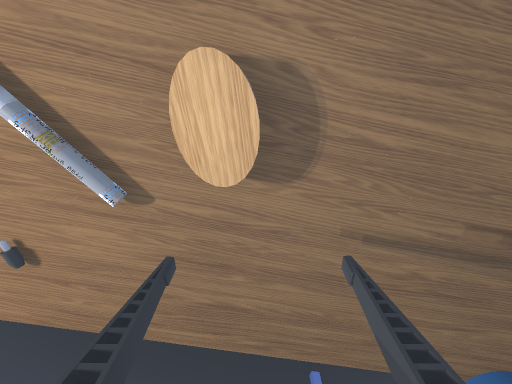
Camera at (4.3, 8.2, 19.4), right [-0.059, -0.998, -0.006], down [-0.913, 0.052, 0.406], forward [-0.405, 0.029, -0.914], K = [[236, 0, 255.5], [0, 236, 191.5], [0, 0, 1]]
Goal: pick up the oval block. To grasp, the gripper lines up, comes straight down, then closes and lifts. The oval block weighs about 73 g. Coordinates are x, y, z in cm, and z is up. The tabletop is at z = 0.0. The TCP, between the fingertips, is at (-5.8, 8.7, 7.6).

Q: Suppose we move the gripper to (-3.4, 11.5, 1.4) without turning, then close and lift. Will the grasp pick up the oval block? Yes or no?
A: No

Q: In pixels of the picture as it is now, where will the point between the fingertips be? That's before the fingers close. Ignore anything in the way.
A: (223, 189)

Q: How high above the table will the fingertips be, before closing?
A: 1.4 cm
